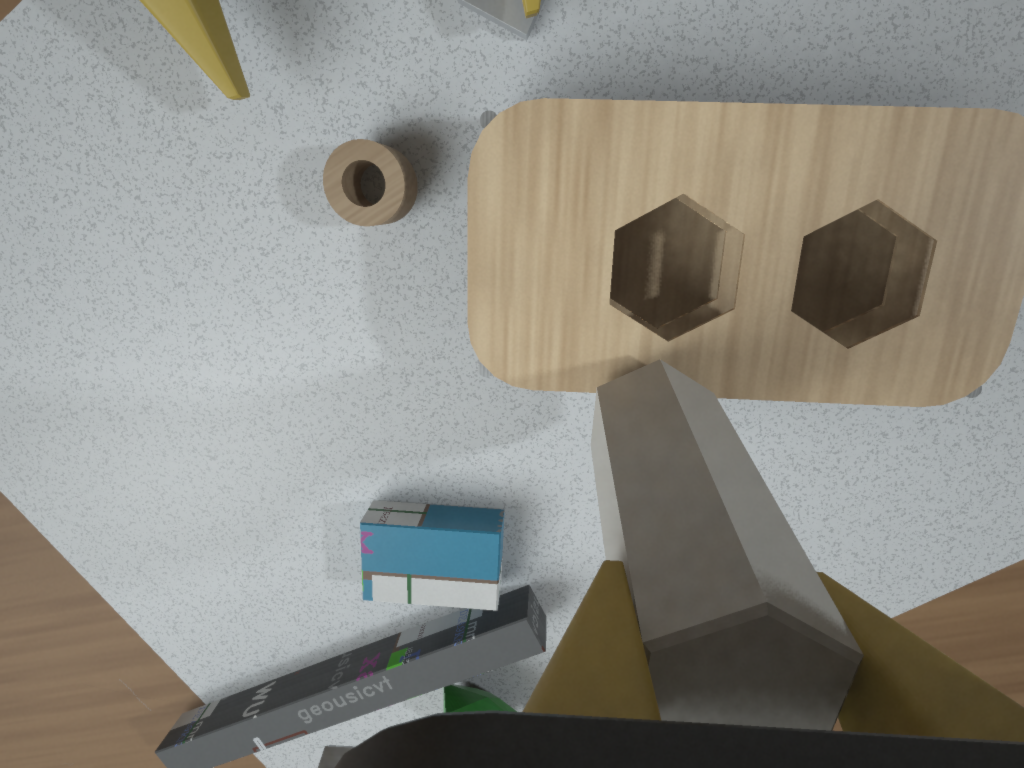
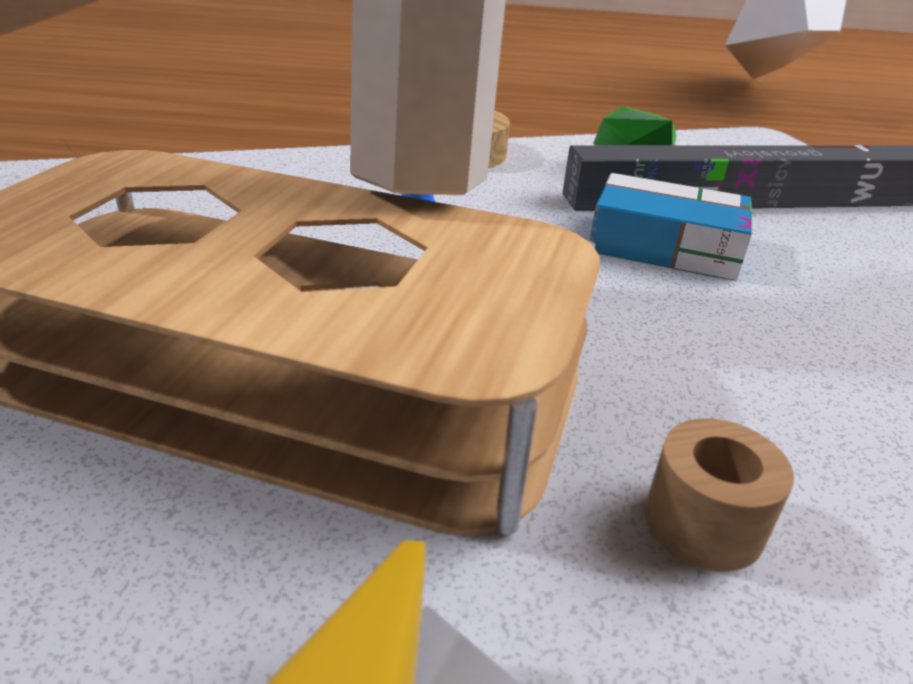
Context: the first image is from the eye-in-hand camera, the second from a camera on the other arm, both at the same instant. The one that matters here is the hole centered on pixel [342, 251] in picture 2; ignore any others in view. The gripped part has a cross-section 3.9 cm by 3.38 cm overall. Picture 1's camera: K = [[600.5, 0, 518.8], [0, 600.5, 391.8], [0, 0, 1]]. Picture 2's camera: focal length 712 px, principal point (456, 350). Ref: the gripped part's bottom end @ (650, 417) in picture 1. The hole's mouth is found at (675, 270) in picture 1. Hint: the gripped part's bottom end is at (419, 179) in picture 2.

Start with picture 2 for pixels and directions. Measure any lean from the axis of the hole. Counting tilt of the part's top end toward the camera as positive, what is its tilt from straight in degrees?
-8°

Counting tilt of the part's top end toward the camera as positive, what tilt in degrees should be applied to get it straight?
8°

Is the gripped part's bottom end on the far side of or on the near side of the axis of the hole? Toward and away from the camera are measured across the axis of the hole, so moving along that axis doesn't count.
far side

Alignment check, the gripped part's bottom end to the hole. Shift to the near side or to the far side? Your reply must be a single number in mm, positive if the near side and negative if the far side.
39

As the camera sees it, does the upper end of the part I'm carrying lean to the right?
Yes

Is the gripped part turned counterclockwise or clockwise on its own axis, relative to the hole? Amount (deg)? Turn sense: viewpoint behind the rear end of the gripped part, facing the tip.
clockwise, 1°
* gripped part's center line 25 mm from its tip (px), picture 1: (665, 464)
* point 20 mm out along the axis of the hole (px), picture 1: (691, 278)
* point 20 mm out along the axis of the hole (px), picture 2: (339, 170)
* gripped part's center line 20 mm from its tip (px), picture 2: (424, 105)
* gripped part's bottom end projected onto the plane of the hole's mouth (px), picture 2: (419, 189)
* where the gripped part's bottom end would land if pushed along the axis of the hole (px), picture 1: (648, 414)
